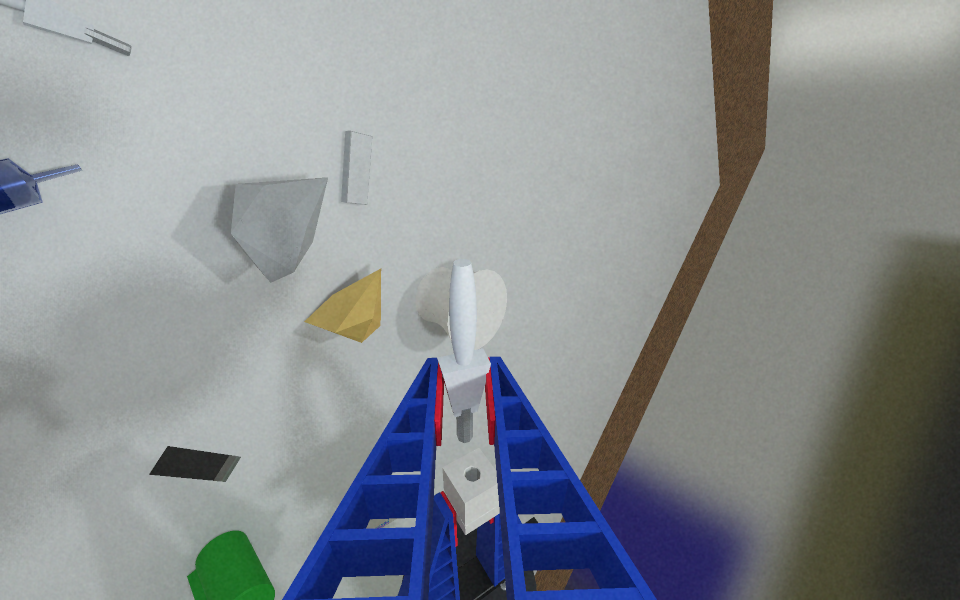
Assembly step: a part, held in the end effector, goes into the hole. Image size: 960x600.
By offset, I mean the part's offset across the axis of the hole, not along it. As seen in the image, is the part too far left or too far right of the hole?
Too far left
